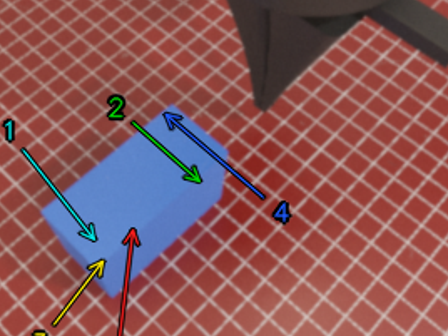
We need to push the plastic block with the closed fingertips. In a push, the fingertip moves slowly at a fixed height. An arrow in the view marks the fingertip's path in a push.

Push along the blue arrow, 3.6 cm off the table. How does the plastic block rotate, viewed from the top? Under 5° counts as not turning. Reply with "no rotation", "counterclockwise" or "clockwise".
counterclockwise
